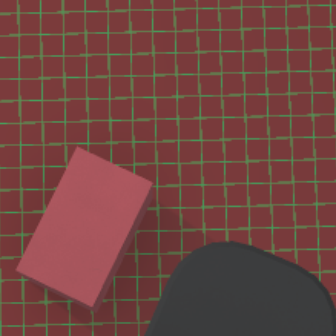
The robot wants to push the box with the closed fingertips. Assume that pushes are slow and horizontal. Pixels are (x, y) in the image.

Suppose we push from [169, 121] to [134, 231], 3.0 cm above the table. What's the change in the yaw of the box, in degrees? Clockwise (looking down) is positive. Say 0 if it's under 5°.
36

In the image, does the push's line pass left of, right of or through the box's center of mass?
Right of it

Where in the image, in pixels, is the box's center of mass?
[87, 232]

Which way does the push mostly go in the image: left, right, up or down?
down
